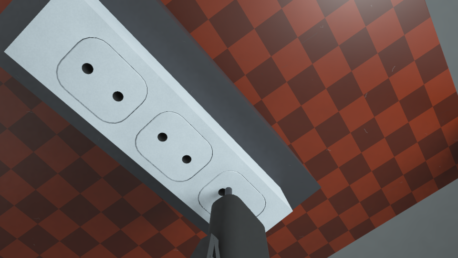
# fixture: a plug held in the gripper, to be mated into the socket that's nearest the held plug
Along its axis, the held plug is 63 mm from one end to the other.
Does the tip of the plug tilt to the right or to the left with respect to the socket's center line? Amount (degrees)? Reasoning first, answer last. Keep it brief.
Tip at (238, 200)
30 mm back along its center line: (238, 234)
If it were straight, that would be at (246, 234)
The difference has a component of 7.6 px to the left
At about 1.97 px/mm, that's 7.6 / 1.97 = 3.9 mm
Its back end leans asin(3.9 / 30) = 7° that way, so its tip points to the right
Final answer: 7 degrees right
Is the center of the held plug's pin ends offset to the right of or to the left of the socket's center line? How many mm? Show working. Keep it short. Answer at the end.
Tip at (238, 200), socket at (232, 201)
Gap along the axis ≈ 3.0 mm
Pushed straight in, it lands at (237, 197)
Its miss has a component of 5.5 px to the right
Scale that way ≈ 1.6 px/mm
Offset = 5.5 / 1.6 = 3.4 mm
Final answer: 3.4 mm right
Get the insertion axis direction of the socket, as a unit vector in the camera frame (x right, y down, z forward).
[-0.11, -0.33, 0.94]
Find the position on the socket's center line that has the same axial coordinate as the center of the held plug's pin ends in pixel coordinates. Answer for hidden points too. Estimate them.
(233, 204)
